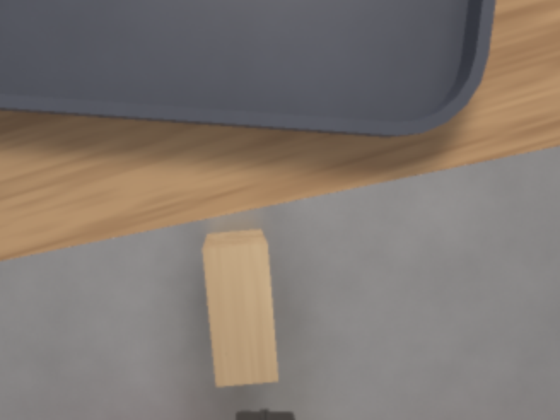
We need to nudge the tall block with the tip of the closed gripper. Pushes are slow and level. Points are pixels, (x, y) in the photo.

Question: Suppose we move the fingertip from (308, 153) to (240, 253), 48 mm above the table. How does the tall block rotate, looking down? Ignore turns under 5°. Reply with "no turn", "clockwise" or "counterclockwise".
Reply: counterclockwise
